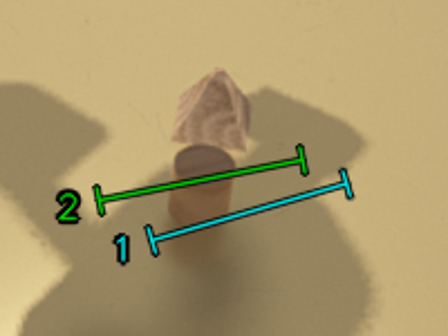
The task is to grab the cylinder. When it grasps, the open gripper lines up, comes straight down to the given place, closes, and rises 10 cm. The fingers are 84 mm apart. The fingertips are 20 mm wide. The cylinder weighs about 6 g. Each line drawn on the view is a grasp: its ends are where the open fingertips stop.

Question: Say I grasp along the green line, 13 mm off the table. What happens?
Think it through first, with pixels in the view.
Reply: Open fingertips: (99, 200) and (302, 160)
Way in: clear.
The fingers overlap it by 10 mm from their tips.
Width at the pads: 22 mm
Once gripped, the pads press on it head-on.
Weight: about 6 g
Center of mass: (201, 187), 3 mm horizontally from the middle of where it's gripped
The pads can hold that.
Answer: It's held firmly, and lifts cleanly.
